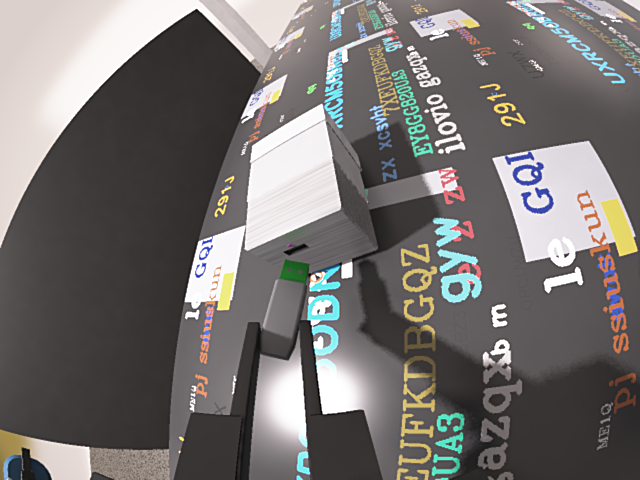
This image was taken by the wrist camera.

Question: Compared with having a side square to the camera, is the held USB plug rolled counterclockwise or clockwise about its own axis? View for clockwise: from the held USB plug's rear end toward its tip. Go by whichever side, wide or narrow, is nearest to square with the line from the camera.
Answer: Counterclockwise

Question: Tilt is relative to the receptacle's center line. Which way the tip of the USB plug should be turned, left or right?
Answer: It should be turned to the left.

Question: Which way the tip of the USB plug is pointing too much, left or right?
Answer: It points too much to the right.

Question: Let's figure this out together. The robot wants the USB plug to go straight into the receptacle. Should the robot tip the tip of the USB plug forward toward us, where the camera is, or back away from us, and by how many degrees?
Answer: Forward toward us, 8.0 degrees.

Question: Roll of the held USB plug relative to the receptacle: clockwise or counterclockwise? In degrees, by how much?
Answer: Clockwise, 34.1 degrees

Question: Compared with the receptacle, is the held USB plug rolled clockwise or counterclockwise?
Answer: Clockwise
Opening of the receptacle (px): [296, 249]
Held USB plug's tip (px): [297, 263]
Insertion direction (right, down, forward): [-0.09, -0.86, 0.50]
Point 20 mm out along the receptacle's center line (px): [298, 287]
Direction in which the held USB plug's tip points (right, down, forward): [0.16, -0.77, 0.62]
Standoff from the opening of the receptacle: 0.8 cm
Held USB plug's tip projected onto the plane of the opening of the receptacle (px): [296, 250]
